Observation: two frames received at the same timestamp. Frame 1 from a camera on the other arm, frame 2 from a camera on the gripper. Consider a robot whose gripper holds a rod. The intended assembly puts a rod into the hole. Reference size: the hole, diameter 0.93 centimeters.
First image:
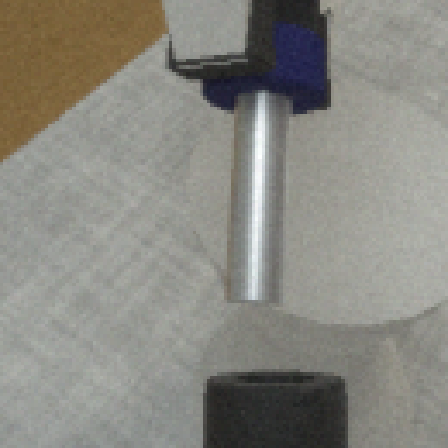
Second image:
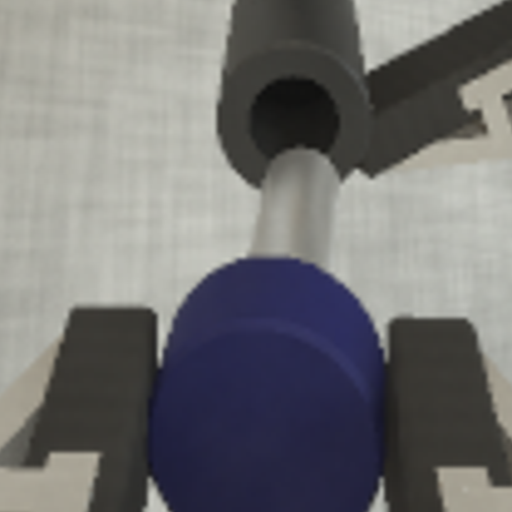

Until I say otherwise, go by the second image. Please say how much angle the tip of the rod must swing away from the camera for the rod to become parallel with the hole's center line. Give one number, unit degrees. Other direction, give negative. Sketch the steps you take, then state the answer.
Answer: Tip at (302,186)
30 mm back along its center line: (266,419)
If it were straight, that would be at (305,423)
The difference has a component of 2.9 px nearer to the camera
At about 14.95 px/mm, that's 2.9 / 14.95 = 0.2 mm
Its back end leans asin(0.2 / 30) = 0° that way
=> 0

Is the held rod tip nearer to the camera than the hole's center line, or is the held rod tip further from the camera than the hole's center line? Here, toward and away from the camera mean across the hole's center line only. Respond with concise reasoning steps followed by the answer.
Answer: The second image: tip at (302,186), hole at (293,121)
The first image: tip at (254,302), hole at (275,378)
Let g be the gap along the axis, d the offset away from the second image's camera, and s the offset to the right in the second image
s ≈ 0.8 mm
In the second image it looks 5.5 mm out along the axis: 0.43 g + 0.9 d - 0.01 s = 5.5
In the first image it looks 7.9 mm out along the axis: 0.99 g + 0.03 d - 0.1 s = 7.9
Solving: g = 8.0 mm, d = 2.3 mm
=> Further

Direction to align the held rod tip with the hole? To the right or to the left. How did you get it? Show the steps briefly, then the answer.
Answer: Tip at (302,186), hole at (293,121)
Gap along the axis ≈ 8.0 mm
Pushed straight in, it lands at (301,144)
Its miss has a component of 7.8 px to the right
Scale that way ≈ 9.74 px/mm
Offset = 7.8 / 9.74 = 0.8 mm
=> Left
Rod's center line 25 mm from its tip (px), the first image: (263,96)
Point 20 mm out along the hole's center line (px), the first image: (275,196)
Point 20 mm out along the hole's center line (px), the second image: (293,235)
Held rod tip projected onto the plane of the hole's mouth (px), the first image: (254,378)

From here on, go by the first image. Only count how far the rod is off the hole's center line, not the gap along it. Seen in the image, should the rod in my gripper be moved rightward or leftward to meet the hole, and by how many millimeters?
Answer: Rightward, 2.4 mm

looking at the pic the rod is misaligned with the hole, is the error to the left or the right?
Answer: to the left
